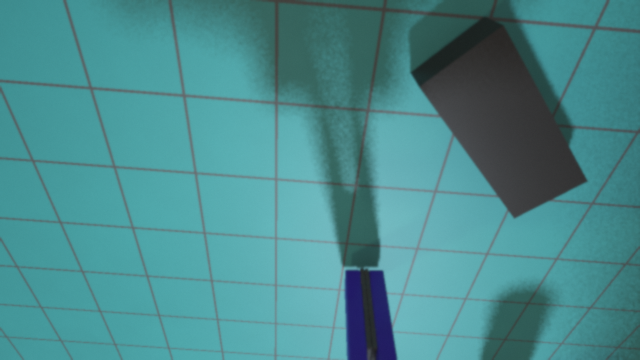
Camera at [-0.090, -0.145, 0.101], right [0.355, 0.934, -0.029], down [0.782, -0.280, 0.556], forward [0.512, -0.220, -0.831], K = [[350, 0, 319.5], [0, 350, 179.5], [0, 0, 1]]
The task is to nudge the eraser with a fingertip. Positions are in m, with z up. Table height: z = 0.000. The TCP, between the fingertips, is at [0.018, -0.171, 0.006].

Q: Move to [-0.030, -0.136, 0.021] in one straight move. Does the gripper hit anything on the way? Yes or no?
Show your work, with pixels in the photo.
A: Path of the gripper's tip: [363, 277] to [438, 183]
Height above the table: 0.006 m to 0.021 m
Nothing is in the way.
Answer: No
